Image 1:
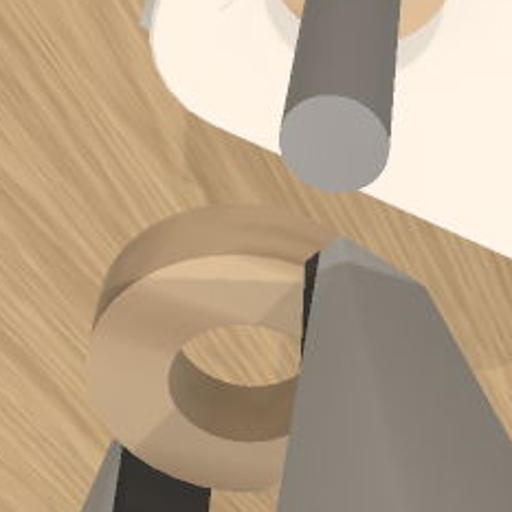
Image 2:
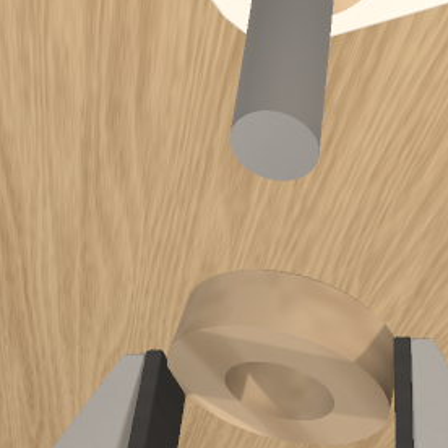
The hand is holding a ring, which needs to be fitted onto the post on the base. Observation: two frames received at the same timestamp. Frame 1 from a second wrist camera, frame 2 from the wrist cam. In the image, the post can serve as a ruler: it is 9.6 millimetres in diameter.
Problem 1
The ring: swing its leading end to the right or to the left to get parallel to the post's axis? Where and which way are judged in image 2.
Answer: Left

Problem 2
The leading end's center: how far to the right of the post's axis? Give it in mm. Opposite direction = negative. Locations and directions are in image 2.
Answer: 4.2

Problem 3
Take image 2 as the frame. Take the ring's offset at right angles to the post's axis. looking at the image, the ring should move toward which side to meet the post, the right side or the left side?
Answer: the left side

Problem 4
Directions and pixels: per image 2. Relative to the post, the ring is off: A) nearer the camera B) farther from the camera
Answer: B

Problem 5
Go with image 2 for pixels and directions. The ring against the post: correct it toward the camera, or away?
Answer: toward the camera
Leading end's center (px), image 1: (249, 331)
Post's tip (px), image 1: (334, 146)
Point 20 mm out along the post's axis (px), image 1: (313, 300)
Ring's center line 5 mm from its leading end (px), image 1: (247, 374)
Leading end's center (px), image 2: (294, 339)
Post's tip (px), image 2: (275, 147)
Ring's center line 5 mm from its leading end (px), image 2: (283, 381)
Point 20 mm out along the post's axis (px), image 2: (256, 298)
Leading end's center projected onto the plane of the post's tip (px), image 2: (311, 168)
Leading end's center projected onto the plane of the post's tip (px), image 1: (283, 150)
